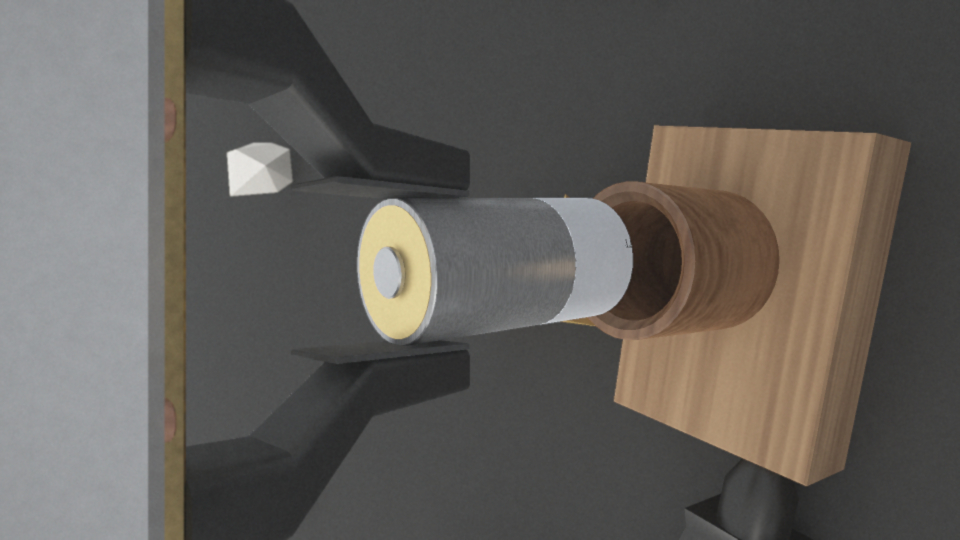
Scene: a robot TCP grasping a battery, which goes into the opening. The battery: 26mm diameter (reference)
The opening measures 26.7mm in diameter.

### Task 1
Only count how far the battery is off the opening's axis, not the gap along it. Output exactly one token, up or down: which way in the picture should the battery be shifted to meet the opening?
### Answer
down
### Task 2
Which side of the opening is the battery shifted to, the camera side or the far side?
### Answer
The far side, 5 mm.
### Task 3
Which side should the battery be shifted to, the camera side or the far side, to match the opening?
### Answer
The camera side, 5 mm.
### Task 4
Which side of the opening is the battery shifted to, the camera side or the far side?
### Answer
The far side, 5 mm.
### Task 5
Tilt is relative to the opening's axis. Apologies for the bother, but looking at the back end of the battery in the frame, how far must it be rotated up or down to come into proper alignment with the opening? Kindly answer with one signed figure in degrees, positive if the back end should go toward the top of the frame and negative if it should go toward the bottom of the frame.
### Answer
+3°
